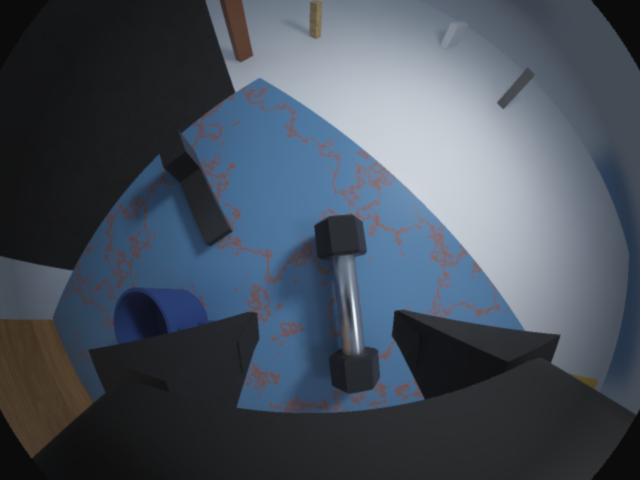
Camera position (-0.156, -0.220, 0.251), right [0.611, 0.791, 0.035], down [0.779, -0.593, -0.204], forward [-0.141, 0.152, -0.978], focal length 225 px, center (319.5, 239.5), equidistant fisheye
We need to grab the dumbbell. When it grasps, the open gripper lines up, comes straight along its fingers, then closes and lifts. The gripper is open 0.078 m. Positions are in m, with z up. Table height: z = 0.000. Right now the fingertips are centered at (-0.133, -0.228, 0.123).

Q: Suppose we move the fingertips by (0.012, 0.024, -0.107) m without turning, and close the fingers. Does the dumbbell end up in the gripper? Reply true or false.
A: true

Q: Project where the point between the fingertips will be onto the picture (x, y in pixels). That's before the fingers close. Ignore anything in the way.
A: (345, 303)
